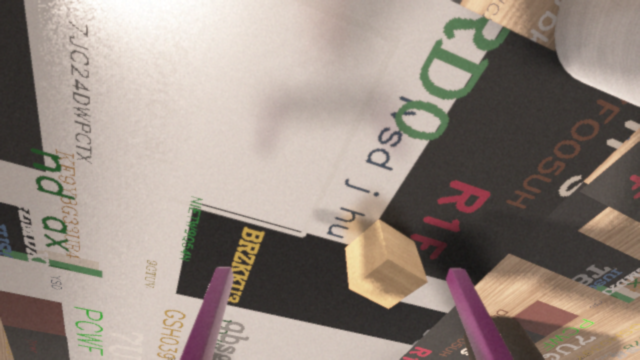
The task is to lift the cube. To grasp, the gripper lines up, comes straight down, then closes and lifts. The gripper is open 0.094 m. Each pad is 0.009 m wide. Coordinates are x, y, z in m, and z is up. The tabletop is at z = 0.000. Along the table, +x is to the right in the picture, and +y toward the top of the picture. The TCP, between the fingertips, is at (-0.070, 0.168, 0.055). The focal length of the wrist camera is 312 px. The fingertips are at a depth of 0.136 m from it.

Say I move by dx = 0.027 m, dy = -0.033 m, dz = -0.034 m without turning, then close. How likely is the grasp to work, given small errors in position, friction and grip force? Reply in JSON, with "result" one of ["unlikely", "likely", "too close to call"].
{"result": "too close to call"}

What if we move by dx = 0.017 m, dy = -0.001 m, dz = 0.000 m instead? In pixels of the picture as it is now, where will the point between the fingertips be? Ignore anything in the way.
(379, 274)

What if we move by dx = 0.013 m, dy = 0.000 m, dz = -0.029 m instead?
(362, 227)

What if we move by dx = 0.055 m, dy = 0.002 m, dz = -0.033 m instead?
(443, 219)
